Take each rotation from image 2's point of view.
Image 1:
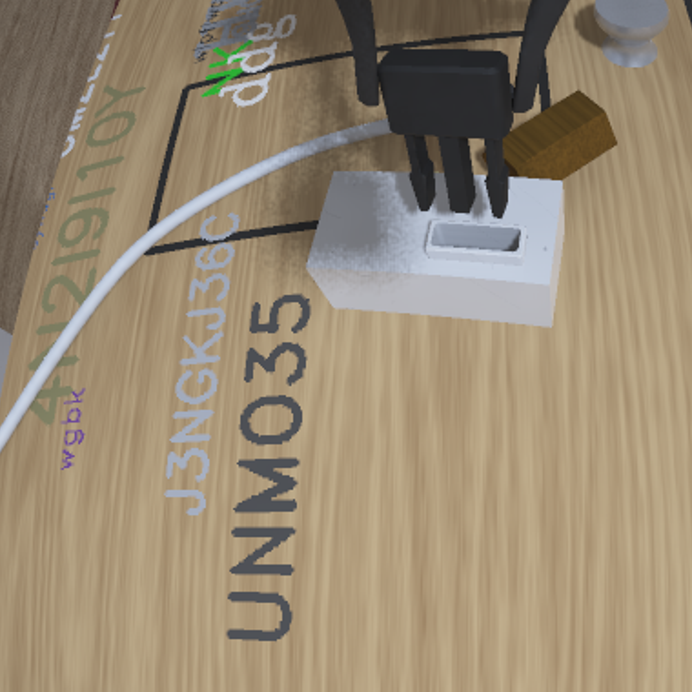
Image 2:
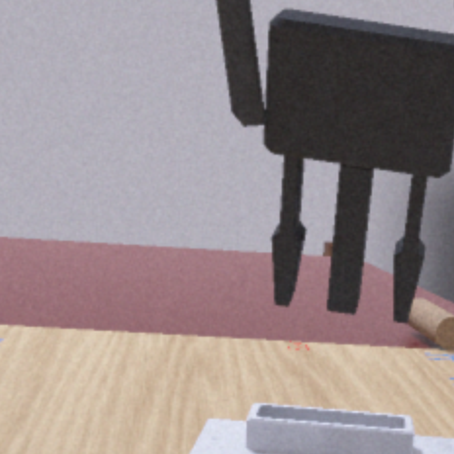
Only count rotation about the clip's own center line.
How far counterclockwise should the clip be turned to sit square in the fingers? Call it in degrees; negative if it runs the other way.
14.8
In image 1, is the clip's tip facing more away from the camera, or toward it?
Away
